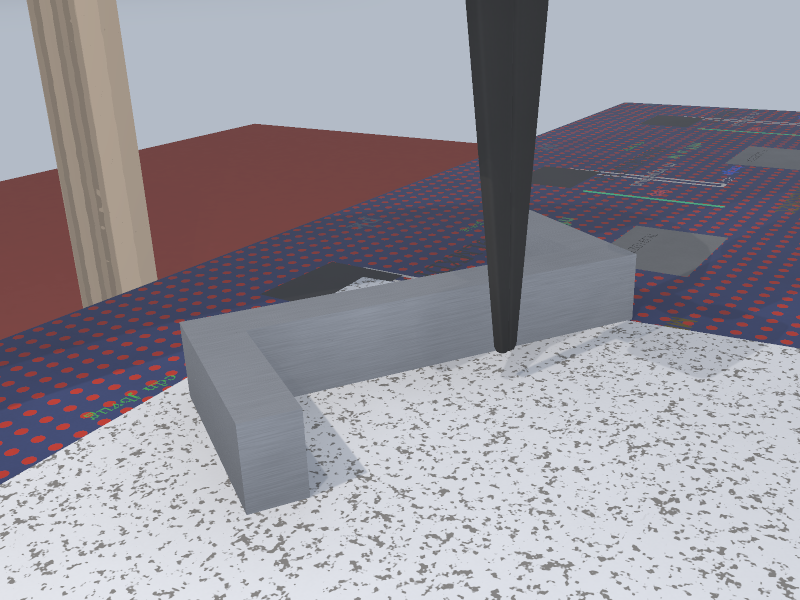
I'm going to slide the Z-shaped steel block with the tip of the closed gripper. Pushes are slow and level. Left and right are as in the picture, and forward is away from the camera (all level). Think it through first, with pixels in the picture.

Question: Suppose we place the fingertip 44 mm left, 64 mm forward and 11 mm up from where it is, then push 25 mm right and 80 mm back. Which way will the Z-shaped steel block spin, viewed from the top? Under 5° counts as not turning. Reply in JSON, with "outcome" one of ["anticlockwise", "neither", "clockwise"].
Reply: Center of mass: (427, 320)
Path: (375, 261) to (451, 341)
Looking along the push, its line passes 6 mm right of the center of mass.
Pushing on the right turns it counterclockwise.
Answer: {"outcome": "anticlockwise"}
